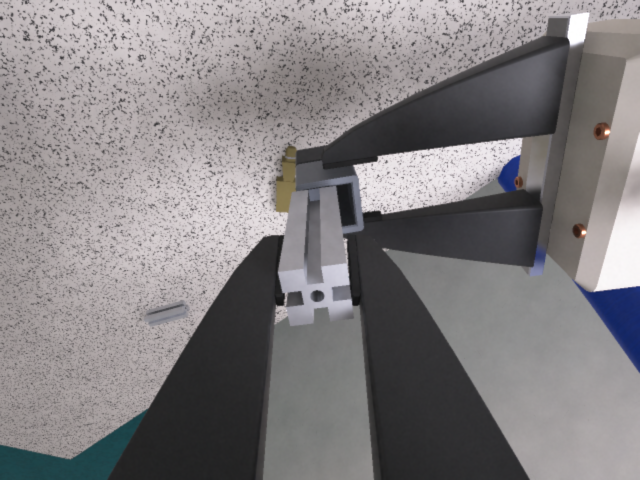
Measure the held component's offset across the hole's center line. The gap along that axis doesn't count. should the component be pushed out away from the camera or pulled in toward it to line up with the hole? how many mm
pushed out away from the camera, 1.8 mm

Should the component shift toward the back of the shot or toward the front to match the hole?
Toward the back

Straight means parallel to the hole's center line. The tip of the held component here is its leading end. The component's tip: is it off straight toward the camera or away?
Away, by 4°.

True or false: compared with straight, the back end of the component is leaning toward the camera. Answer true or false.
true

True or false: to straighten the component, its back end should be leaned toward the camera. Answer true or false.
false

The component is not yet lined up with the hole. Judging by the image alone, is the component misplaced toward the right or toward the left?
Toward the left

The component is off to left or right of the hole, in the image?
Left

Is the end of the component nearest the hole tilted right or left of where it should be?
right

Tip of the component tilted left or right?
Right

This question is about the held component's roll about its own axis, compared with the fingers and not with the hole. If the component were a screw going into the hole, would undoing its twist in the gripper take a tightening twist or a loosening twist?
It would take a tightening twist of 8 degrees.

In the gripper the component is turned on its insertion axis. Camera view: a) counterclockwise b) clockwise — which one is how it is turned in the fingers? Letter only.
a

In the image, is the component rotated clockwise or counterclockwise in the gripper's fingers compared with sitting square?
counterclockwise
